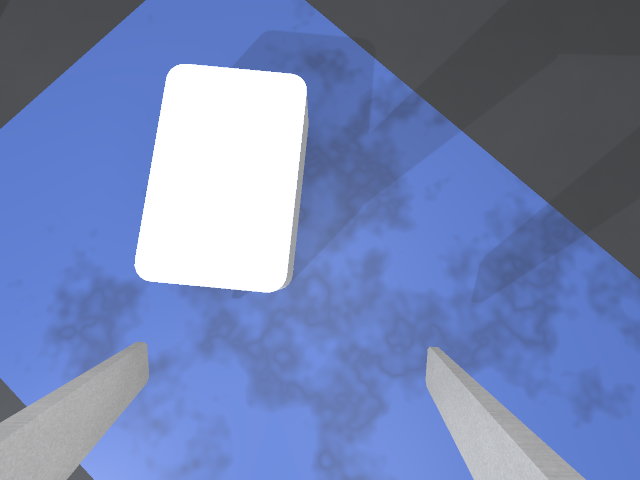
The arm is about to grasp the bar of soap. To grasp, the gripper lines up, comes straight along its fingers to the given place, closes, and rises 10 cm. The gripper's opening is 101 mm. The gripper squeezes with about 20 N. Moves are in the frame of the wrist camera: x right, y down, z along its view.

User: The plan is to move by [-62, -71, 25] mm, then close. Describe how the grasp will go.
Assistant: A finger hits the bar of soap on the way in.
